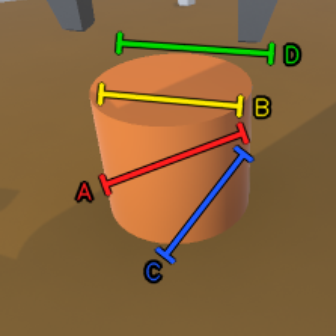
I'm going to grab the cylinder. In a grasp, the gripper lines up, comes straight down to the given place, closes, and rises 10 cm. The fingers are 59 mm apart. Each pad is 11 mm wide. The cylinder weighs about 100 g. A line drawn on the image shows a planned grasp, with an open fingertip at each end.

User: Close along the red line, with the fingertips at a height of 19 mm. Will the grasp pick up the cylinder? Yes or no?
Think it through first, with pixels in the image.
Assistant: Open fingertips: (105, 184) and (242, 133)
Way in: clear.
The fingers overlap it by 29 mm from their tips.
Width at the pads: 53 mm
Once gripped, the pads press on it head-on.
Weight: about 100 g
Center of mass: (176, 145), 1 mm horizontally from the middle of where it's gripped
The pads can hold that.
Answer: Yes
